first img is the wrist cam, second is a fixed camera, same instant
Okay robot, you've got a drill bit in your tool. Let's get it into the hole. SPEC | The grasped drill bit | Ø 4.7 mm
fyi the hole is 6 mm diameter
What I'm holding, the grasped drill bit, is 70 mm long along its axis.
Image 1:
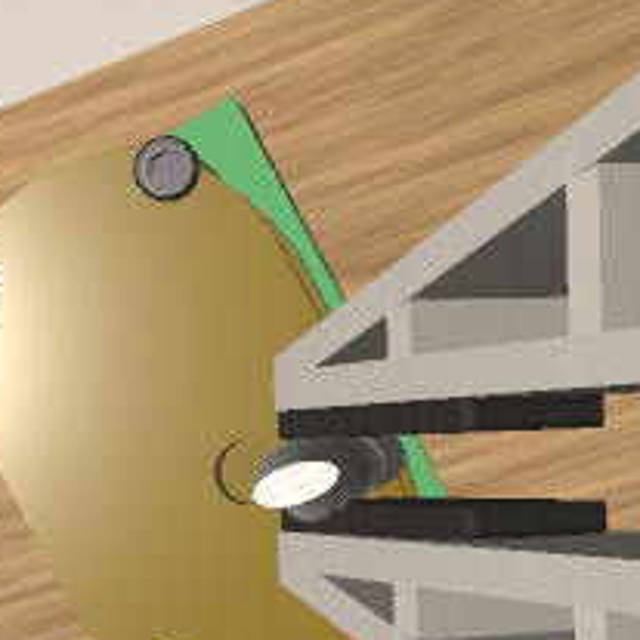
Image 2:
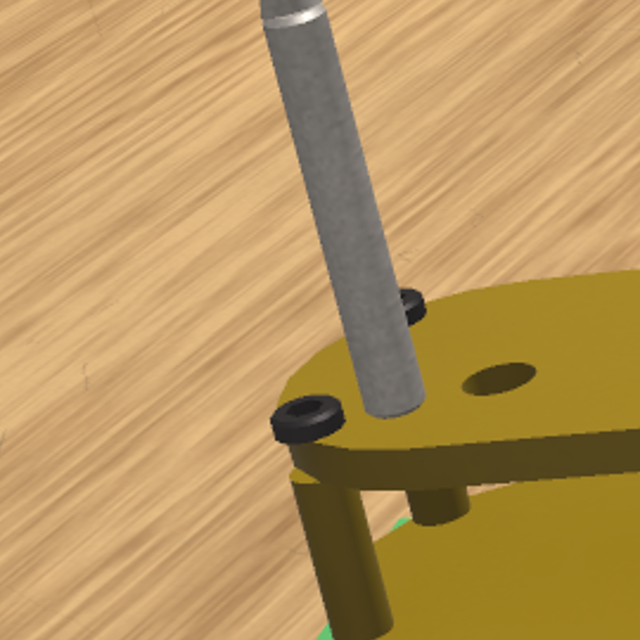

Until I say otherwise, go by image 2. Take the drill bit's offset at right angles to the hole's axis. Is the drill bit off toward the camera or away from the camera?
toward the camera
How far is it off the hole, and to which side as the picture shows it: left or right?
8.0 mm to the left
